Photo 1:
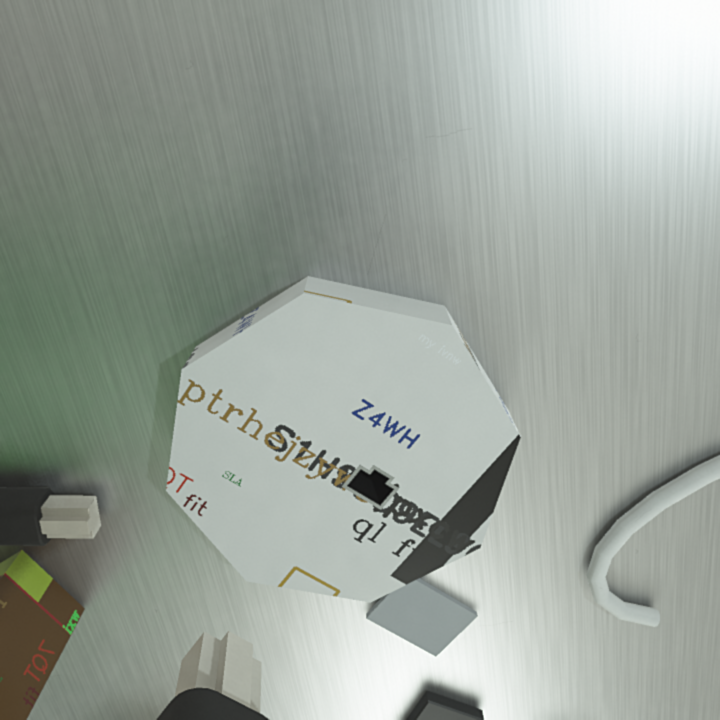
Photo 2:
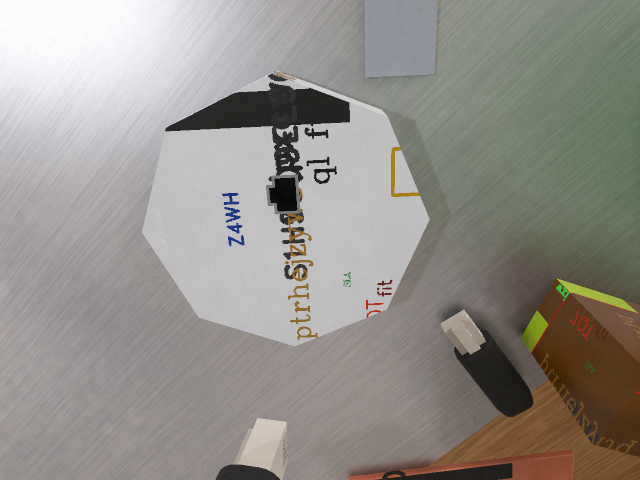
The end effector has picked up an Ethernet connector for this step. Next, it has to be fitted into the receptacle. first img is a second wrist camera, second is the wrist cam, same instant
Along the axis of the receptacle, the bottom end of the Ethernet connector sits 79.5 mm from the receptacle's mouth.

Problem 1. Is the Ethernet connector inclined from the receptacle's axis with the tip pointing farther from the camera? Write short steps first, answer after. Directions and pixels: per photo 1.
If it were straight, the Ethernet connector would be seen about 49° from end-on
It's seen about 40° from end-on
Its tail end leans 49 - 40 = 9° closer to the camera, so its tip points farther from the camera
Final answer: Yes
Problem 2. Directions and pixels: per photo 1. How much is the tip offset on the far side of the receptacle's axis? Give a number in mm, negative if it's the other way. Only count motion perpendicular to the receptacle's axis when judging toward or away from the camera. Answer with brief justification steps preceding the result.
Photo 1: tip at [222, 660], receptacle at [370, 487]
Photo 2: tip at [273, 439], receptacle at [286, 194]
Let g be the gap along the axis, d the offset away from photo 1's camera, and s the offset to the right in photo 1
s ≈ -28.5 mm
In photo 1 it looks 28.0 mm out along the axis: 0.56 g + 0.82 d + 0.11 s = 28.0
In photo 2 it looks 54.2 mm out along the axis: 0.31 g - 0.69 d - 0.66 s = 54.2
Solving: g = 78.8 mm, d = -15.9 mm
Final answer: -15.9
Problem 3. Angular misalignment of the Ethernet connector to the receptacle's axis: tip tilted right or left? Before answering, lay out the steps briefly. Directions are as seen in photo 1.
Tip at [222, 660]
10 mm back along its center line: [217, 705]
If it were straight, that would be at [209, 712]
The difference has a component of 7.0 px right
At about 6.48 px/mm, that's 7.0 / 6.48 = 1.1 mm
Its tail end leans asin(1.1 / 10) = 6° that way, so its tip points left
Final answer: Left
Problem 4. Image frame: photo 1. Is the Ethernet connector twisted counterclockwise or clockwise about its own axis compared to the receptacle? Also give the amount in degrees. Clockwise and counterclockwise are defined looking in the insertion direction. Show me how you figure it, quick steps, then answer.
Across its tip, its midline runs from [193, 644] to [250, 675]
Matched to the receptacle, that would run from [192, 646] to [251, 673]
So it's rolled about 3° clockwise
Final answer: Clockwise, 3°
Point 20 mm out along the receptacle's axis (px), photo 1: [371, 530]
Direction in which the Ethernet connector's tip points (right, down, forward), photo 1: [-0.12, -0.26, 0.96]
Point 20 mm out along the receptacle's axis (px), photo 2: [281, 213]
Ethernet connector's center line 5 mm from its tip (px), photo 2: [266, 456]
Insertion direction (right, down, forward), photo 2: [0.00, -0.39, 0.92]
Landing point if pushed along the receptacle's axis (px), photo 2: [292, 277]
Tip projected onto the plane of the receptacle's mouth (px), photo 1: [276, 431]
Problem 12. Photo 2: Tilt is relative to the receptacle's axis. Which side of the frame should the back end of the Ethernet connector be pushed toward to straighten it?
Right
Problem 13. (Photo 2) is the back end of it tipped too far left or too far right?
left
